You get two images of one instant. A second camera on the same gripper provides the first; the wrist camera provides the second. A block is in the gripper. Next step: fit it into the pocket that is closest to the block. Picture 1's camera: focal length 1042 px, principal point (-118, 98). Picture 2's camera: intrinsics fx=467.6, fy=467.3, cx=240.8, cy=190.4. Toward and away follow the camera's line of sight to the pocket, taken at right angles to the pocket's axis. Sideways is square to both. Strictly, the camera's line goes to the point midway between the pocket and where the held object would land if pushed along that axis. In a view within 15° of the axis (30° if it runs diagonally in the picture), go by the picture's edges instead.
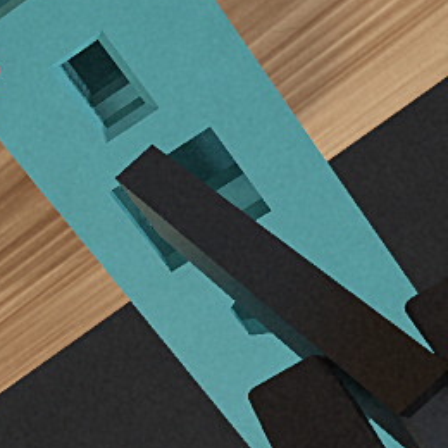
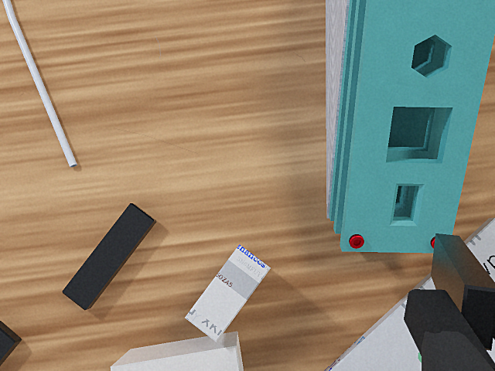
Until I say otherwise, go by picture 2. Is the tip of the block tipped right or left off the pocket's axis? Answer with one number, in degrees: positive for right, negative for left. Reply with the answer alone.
+3

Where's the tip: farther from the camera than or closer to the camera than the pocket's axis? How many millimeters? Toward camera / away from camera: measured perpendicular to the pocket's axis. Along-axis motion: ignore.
Farther, 0.2 mm

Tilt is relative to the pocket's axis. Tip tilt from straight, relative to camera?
21° away from the camera.

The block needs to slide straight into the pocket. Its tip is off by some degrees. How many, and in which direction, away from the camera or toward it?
21 degrees, away from the camera.
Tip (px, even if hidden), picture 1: (153, 188)
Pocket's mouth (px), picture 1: (104, 88)
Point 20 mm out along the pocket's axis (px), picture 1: (126, 133)
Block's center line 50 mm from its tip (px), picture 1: (422, 406)
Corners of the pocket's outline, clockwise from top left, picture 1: (60, 69), (99, 42), (147, 106), (108, 132)
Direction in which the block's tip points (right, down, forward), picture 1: [-0.35, -0.39, 0.85]
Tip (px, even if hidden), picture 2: (444, 255)
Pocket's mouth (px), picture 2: (406, 205)
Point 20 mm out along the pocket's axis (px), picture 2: (423, 227)
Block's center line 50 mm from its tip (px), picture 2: (475, 312)
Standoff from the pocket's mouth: 39.8 mm
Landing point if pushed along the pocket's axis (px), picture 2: (406, 205)
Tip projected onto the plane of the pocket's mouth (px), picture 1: (103, 87)

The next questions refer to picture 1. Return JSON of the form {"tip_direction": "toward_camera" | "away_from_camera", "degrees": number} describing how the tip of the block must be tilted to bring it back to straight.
{"tip_direction": "away_from_camera", "degrees": 12}
